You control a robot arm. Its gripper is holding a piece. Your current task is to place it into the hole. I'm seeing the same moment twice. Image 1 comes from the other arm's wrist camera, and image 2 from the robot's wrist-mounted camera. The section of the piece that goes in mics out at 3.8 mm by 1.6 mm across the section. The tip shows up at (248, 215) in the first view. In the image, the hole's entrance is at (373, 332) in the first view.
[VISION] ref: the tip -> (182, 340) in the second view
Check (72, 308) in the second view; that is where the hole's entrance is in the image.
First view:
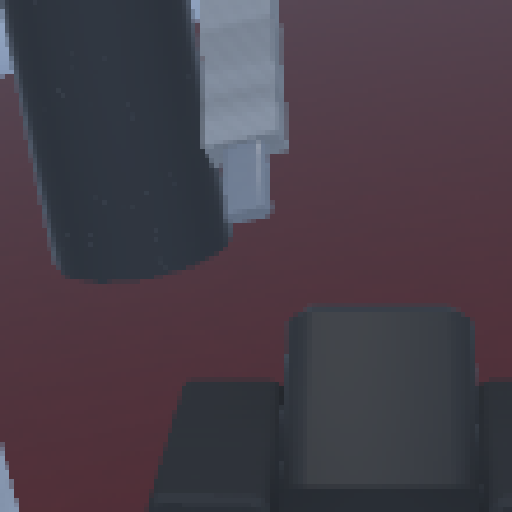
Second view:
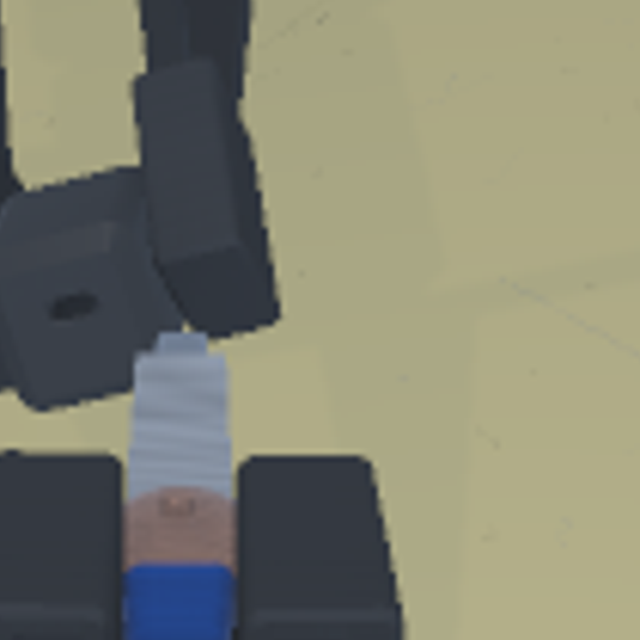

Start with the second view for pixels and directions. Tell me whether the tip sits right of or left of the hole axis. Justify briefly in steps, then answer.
Tip at (182, 340), hole at (72, 308)
Gap along the axis ≈ 11.3 mm
Pushed straight in, it lands at (193, 284)
Its miss has a component of 111.3 px right
Scale that way ≈ 12.67 px/mm
Offset = 111.3 / 12.67 = 8.8 mm
=> Right
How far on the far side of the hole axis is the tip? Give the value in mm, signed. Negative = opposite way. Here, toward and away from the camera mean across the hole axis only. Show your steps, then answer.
The second view: tip at (182, 340), hole at (72, 308)
The first view: tip at (248, 215), hole at (373, 332)
Let g be the gap along the axis, d the offset away from the second view's camera, and s the offset to the right in the second view
s ≈ 8.8 mm
In the second view it looks -0.3 mm out along the axis: 0.4 g + 0.92 d - 0.06 s = -0.3
In the first view it looks 9.2 mm out along the axis: 0.85 g - 0.45 d - 0.28 s = 9.2
Solving: g = 11.3 mm, d = -4.6 mm
=> -4.6
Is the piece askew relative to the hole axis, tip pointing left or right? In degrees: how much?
3° left
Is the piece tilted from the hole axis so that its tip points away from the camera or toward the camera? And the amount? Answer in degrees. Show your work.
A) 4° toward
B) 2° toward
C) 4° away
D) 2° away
If it were straight, the piece would be seen about 24° from end-on
It's seen about 20° from end-on
Its back end leans 24 - 20 = 4° toward the camera, so its tip points away from the camera
=> C
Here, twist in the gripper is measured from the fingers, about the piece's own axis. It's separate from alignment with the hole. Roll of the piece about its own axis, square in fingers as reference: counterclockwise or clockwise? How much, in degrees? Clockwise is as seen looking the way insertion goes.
Unclear from this view: probably between 18° clockwise and 13° counterclockwise. I'd look again from closer, or from another side.
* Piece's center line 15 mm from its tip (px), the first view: (242, 71)
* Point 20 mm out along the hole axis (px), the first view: (374, 127)
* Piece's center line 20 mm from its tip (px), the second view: (180, 443)
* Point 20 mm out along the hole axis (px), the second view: (36, 412)
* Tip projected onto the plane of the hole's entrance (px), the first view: (240, 335)
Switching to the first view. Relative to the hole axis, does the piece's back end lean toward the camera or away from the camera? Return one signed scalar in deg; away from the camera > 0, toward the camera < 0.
-1
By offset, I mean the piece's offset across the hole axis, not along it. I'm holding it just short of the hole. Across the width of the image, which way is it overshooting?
To the left.
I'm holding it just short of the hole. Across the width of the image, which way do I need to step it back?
To the right.
